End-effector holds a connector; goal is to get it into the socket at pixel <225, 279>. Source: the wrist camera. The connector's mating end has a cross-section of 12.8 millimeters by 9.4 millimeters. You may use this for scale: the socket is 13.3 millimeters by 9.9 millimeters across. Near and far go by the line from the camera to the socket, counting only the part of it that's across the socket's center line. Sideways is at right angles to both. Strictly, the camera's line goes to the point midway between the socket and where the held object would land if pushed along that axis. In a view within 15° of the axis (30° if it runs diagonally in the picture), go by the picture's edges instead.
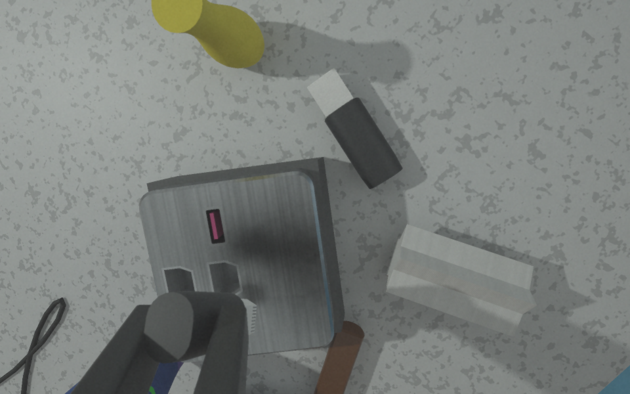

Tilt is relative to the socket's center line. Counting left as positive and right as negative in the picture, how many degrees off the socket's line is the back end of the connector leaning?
20°

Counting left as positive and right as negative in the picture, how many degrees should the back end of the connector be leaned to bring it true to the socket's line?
-20°

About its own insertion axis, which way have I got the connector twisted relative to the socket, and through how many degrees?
Clockwise, through 8 degrees.

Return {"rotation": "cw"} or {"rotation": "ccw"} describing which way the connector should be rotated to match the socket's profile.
{"rotation": "ccw"}

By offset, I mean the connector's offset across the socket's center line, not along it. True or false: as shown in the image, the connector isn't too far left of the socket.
True

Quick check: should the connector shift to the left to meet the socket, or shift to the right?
It should shift to the left.

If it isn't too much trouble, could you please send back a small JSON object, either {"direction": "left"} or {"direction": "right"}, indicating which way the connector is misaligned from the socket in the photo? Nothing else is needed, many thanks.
{"direction": "right"}

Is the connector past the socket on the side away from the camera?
Yes

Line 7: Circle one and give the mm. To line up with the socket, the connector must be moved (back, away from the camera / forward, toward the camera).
Forward, toward the camera, 4.6 mm

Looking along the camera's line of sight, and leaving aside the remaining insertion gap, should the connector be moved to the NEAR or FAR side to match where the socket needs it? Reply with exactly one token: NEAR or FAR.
NEAR

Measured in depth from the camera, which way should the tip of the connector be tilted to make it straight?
Toward the camera
